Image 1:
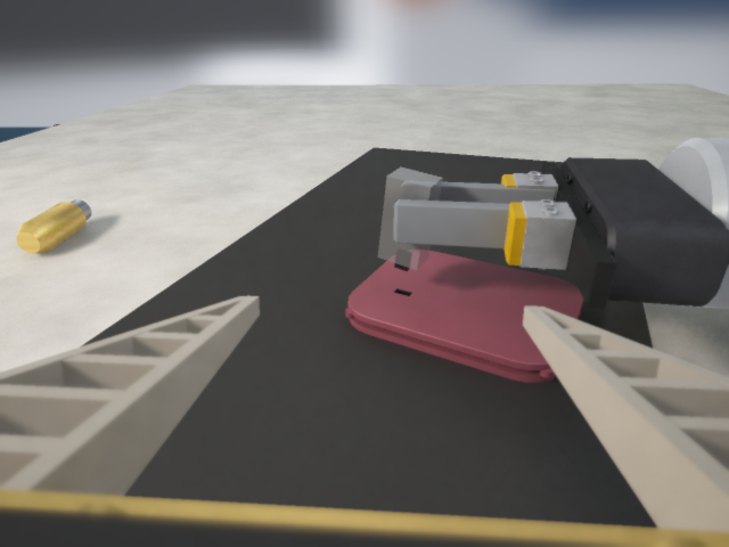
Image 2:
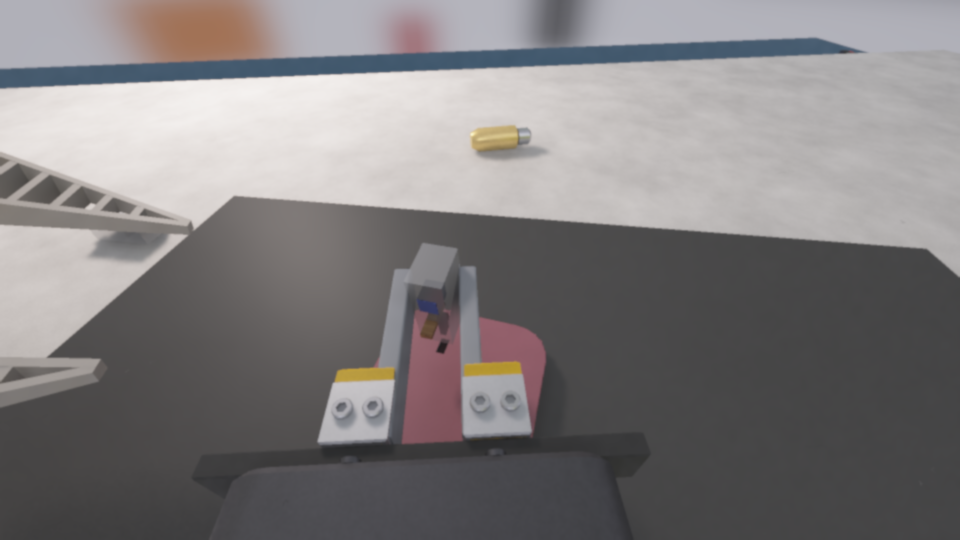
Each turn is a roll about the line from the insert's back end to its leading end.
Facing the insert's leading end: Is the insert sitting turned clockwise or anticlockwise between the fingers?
Anticlockwise

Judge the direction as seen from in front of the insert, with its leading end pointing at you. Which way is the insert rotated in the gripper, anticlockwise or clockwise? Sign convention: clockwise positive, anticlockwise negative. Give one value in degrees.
-18
